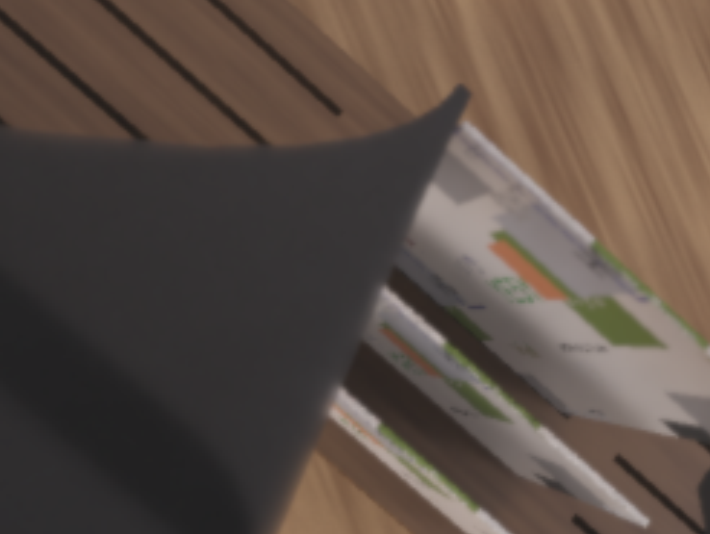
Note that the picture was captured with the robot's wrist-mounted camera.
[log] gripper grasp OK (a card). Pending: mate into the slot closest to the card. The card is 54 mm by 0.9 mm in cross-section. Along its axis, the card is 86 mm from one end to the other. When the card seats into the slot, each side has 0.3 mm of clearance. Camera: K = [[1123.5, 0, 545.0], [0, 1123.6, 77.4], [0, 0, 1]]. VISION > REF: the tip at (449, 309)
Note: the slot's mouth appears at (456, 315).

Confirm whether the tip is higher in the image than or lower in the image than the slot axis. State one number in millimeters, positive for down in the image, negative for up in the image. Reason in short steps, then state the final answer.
Tip at (449, 309), slot at (456, 315)
Gap along the axis ≈ 0.2 mm
Pushed straight in, it lands at (449, 309)
Its miss has a component of 5.2 px up in the image
Scale that way ≈ 5.87 px/mm
Offset = 5.2 / 5.87 = 0.9 mm
=> -0.9

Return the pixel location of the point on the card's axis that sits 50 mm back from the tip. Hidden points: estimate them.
(543, 305)

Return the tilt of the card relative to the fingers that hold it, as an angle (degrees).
31°

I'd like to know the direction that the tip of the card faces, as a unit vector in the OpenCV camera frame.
[-0.33, 0.20, 0.92]
